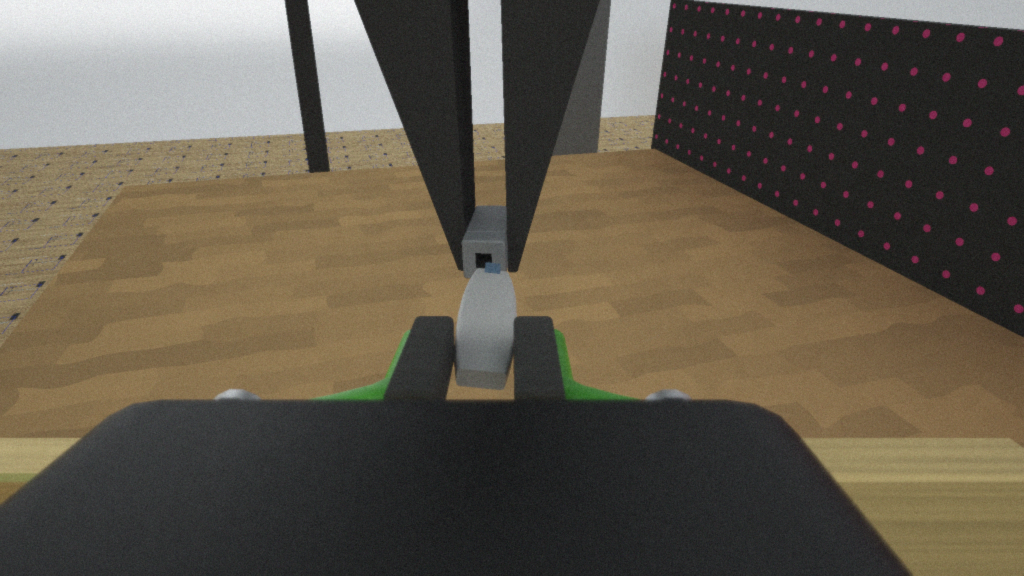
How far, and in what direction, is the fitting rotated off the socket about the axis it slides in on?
7 degrees clockwise

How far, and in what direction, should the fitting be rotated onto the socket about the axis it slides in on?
7 degrees counterclockwise

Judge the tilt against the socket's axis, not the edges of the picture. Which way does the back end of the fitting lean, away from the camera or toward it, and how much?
Toward the camera, 11 degrees.

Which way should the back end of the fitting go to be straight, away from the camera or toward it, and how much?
Away from the camera, 11 degrees.

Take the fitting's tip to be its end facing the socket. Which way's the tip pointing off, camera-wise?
Away from the camera.

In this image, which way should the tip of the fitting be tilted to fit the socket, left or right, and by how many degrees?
Right, 2 degrees

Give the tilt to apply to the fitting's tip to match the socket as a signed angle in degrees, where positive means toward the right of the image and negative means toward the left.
+2°

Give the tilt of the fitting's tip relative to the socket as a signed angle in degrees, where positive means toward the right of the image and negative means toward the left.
-2°

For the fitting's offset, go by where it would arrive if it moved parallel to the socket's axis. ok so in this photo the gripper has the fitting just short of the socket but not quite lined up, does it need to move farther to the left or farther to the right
farther to the left

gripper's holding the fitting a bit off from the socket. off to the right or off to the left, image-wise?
to the right

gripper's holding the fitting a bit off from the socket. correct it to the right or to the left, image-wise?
to the left

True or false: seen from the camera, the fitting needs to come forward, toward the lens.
False

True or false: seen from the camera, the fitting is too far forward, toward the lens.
True

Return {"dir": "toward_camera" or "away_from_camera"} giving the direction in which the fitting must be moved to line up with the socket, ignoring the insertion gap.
{"dir": "away_from_camera"}
